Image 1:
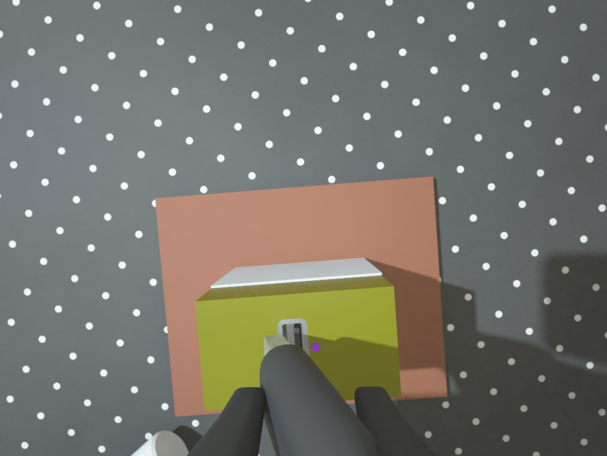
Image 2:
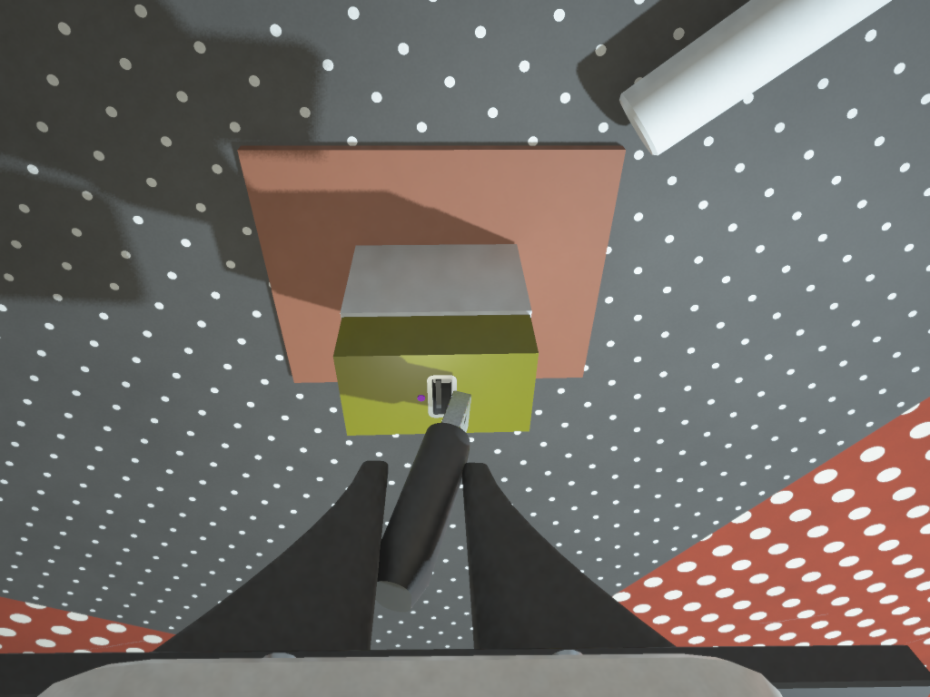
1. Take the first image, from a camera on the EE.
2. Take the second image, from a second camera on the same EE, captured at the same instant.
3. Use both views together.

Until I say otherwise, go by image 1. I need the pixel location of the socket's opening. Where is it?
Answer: (294, 348)

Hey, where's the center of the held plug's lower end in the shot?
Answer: (273, 360)

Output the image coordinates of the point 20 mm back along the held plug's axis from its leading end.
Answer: (294, 401)

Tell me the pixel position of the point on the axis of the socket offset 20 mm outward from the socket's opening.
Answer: (289, 387)

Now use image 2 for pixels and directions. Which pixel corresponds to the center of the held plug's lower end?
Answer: (461, 409)

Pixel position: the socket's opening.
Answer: (442, 397)

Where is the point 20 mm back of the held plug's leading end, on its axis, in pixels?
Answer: (438, 472)

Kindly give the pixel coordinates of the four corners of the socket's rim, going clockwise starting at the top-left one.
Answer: (431, 378), (451, 378), (452, 414), (433, 414)

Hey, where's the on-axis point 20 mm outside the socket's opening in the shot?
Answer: (442, 458)

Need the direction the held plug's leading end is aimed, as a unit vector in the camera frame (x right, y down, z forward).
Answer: [0.24, -0.61, 0.76]

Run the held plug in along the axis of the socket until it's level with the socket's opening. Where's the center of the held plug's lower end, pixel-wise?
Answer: (460, 394)

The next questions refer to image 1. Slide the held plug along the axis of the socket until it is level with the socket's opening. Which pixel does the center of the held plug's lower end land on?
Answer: (275, 352)

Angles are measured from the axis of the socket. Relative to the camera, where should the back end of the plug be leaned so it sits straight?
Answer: Away from the camera

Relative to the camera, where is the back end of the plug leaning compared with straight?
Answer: Toward the camera

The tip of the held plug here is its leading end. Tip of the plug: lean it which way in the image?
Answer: Right

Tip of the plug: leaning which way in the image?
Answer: Left

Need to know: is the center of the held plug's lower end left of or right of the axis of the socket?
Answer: Left

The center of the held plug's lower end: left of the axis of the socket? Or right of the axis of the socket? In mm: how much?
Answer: 4.3 mm left

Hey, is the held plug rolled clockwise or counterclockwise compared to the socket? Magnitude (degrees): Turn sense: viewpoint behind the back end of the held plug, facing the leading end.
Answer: 4 degrees clockwise

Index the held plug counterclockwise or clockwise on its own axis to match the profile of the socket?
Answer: Counterclockwise

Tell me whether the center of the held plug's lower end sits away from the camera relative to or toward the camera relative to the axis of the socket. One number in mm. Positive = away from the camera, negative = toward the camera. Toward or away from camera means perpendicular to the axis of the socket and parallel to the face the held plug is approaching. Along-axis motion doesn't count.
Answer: 1.7
